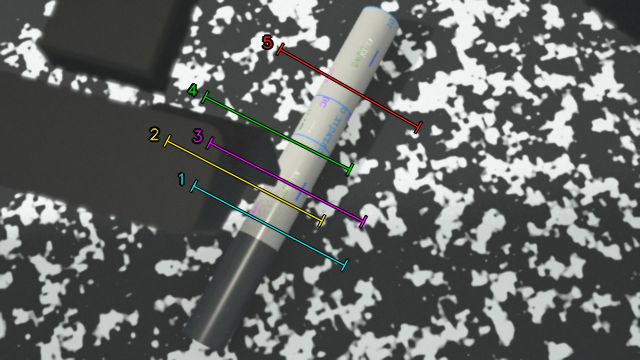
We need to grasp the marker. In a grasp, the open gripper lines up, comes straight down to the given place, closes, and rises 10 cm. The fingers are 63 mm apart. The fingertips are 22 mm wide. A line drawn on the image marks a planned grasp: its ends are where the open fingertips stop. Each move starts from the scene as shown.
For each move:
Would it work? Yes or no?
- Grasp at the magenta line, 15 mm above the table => No
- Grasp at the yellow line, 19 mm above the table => No
